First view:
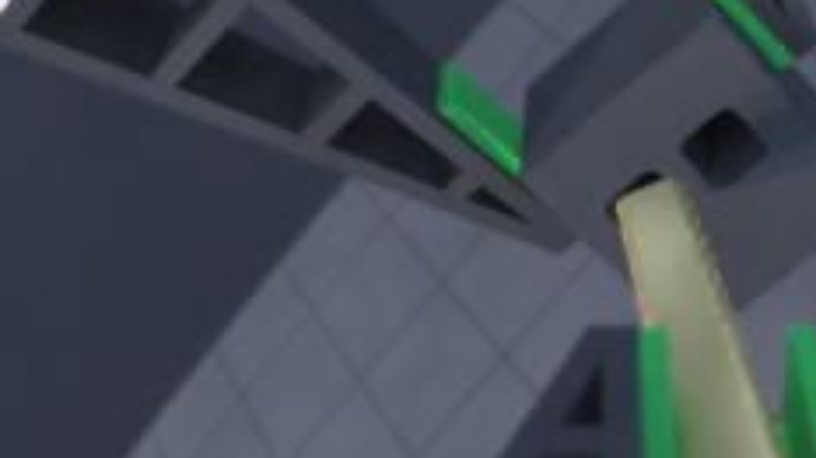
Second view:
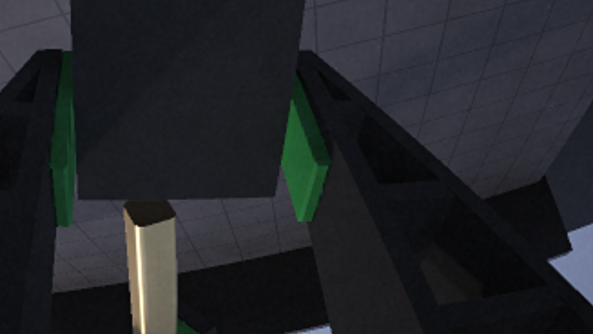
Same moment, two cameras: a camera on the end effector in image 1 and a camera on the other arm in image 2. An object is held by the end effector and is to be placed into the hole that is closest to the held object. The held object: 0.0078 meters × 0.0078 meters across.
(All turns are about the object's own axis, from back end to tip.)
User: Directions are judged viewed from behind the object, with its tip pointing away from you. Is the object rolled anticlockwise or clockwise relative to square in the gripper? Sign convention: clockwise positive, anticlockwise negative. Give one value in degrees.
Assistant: -22

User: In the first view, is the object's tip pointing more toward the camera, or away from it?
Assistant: away

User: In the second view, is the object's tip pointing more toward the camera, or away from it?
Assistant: toward

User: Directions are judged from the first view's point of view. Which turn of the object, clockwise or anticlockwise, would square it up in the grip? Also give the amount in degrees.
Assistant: 22 deg clockwise
